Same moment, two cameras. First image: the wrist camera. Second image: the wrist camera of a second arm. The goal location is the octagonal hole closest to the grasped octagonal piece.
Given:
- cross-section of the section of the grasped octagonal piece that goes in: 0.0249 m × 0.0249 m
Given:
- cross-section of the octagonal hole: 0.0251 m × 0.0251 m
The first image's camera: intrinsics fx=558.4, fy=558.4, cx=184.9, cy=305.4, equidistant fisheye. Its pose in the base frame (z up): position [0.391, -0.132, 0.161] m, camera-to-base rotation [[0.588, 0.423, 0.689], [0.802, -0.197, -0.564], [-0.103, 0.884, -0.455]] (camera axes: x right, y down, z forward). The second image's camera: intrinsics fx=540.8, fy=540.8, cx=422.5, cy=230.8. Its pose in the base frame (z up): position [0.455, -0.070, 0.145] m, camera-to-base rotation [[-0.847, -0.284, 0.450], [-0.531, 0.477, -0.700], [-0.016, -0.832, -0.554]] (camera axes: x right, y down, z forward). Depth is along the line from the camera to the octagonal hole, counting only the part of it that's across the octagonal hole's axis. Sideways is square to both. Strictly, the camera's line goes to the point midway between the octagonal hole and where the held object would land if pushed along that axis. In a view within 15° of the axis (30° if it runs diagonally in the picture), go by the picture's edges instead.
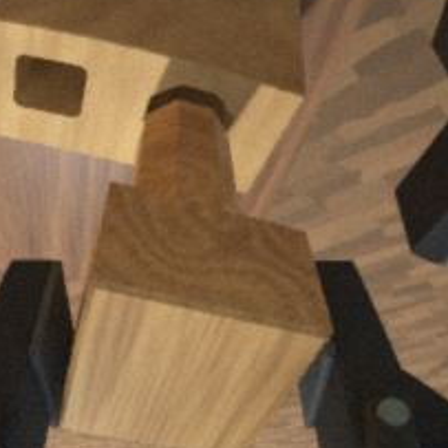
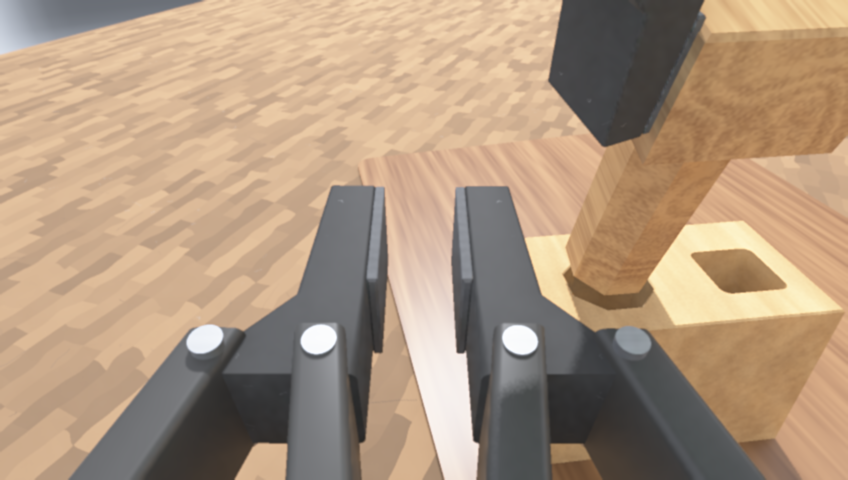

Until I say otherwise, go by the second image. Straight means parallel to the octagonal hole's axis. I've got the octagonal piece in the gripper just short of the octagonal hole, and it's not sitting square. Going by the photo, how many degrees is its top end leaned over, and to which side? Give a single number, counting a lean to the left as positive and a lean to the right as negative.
-10°
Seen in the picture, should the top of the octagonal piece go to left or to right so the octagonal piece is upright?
left
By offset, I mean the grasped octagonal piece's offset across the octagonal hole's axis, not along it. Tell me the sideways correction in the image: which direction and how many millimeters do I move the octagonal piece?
Right, 1.3 mm
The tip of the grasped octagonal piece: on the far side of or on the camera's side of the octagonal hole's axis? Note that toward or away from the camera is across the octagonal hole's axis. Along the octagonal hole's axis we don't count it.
Far side
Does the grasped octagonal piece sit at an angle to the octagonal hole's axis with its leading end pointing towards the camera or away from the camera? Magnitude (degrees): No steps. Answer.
18° away
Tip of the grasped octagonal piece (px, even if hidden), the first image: (182, 139)
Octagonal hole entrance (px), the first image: (187, 119)
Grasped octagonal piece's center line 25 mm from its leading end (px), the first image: (182, 181)
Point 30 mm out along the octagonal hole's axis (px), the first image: (175, 197)
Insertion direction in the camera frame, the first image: [0.10, -0.88, 0.46]
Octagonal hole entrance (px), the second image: (607, 280)
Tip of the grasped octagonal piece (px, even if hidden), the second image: (607, 260)
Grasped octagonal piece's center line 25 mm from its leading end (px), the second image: (635, 210)
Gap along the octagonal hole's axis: 5.8 mm
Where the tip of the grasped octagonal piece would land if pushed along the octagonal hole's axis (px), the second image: (604, 275)
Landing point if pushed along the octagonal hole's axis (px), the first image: (184, 126)
